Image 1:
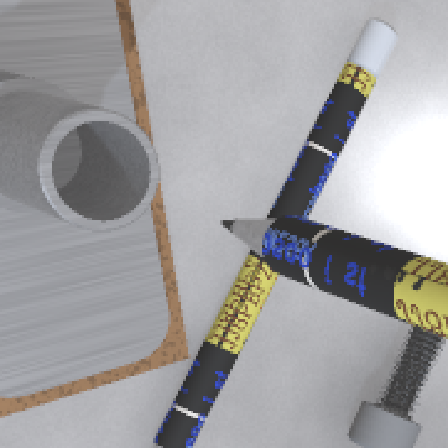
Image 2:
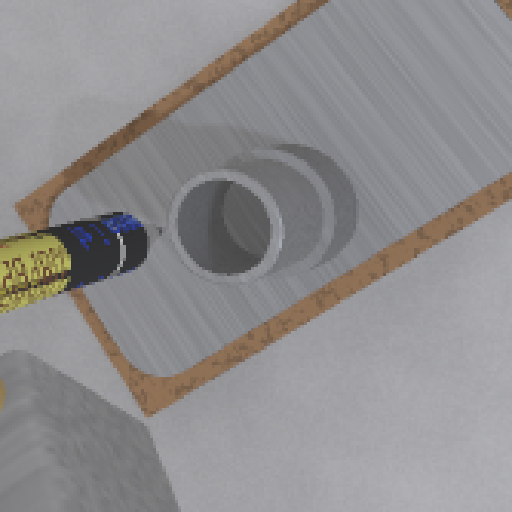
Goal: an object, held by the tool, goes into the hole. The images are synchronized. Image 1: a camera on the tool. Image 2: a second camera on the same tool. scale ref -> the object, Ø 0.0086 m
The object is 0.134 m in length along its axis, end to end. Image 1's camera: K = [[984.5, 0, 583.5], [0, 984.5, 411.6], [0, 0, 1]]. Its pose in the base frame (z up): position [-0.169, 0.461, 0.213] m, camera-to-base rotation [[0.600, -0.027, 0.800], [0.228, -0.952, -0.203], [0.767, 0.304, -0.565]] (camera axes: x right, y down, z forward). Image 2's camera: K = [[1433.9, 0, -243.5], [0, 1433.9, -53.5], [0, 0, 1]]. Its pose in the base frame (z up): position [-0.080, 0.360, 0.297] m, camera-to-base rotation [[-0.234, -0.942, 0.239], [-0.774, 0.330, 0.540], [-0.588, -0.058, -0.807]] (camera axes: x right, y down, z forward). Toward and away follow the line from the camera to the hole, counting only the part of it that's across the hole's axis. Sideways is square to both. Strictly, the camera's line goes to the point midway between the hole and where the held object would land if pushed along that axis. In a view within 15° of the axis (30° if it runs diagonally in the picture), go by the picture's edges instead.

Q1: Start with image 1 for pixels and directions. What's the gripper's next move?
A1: It's lined up and straight, so push it straight in.
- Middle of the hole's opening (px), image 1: (103,171)
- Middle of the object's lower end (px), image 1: (223,222)
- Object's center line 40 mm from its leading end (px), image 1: (401,284)
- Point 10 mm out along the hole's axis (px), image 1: (133,182)
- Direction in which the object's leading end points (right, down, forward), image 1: [-0.77, -0.30, 0.57]
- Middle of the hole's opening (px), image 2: (223,227)
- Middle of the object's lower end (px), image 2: (161,230)
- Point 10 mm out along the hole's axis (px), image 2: (203,233)
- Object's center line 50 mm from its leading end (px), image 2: (17,270)
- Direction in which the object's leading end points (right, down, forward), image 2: [0.59, 0.06, 0.81]
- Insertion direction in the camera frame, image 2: [0.59, 0.06, 0.81]
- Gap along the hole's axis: 32.4 mm
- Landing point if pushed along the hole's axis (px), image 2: (228,211)
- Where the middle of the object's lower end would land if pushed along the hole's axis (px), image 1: (115,185)
